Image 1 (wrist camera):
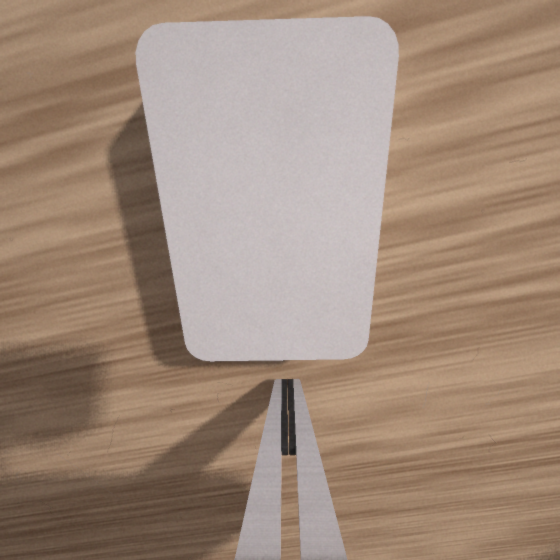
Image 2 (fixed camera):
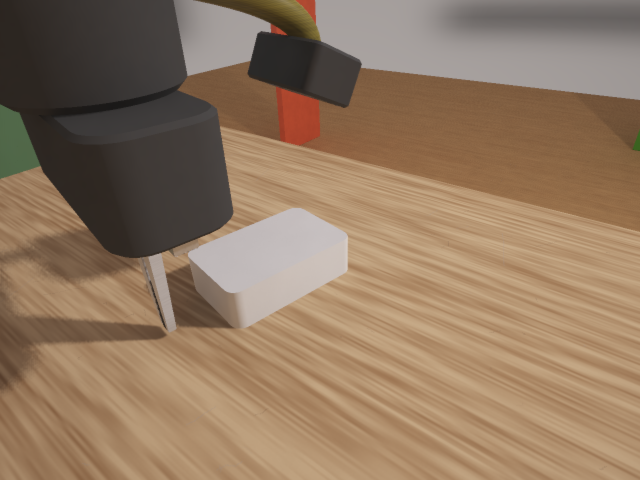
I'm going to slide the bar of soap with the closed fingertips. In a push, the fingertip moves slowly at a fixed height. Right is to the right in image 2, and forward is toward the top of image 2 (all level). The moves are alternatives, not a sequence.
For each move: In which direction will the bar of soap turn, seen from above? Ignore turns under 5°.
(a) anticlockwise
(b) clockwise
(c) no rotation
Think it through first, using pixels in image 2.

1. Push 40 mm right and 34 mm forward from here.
Center of mass: (271, 261)
Path: (169, 327) to (254, 284)
Looking along the push, its line passes 3 mm right of the center of mass.
That leaves almost no lever to turn it.
Answer: c

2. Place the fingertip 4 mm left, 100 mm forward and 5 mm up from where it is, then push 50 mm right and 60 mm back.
Center of mass: (271, 261)
Path: (203, 222) to (265, 270)
Looking along the push, its line passes 6 mm right of the center of mass.
Pushing on the right turns it counterclockwise.
Answer: a
